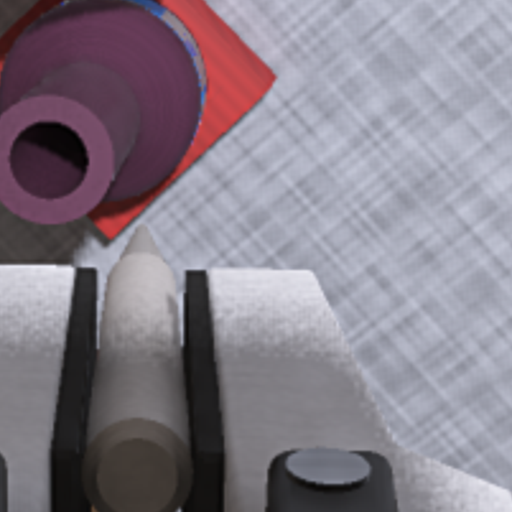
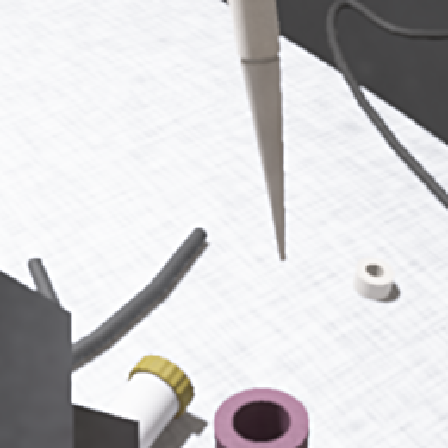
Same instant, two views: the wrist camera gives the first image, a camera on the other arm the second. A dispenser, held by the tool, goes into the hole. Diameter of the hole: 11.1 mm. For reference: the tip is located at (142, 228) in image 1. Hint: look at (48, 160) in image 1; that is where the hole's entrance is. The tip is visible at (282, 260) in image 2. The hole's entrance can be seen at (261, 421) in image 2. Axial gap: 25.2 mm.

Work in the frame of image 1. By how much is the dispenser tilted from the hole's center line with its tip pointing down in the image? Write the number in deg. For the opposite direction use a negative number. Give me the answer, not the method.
4

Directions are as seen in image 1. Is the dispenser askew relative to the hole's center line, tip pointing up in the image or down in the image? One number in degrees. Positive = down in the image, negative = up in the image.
4

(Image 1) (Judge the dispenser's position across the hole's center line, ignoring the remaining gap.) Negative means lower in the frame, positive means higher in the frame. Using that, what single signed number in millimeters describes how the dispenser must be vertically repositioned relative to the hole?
+3.8 mm

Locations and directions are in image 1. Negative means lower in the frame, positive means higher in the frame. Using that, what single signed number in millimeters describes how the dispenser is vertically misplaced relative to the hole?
-3.8 mm

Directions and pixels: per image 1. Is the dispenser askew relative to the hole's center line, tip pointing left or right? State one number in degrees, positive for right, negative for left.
-5
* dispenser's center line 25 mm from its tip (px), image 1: (141, 264)
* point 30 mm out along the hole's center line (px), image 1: (11, 204)
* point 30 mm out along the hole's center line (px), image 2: (256, 290)
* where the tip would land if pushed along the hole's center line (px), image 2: (284, 365)
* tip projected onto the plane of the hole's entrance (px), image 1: (158, 188)
